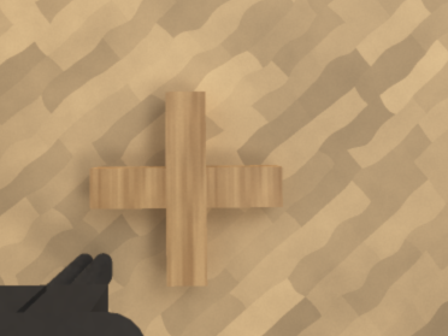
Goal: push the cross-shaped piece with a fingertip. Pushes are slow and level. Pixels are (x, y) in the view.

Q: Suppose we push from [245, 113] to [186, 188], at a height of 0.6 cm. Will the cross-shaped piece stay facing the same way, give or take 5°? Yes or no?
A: Yes
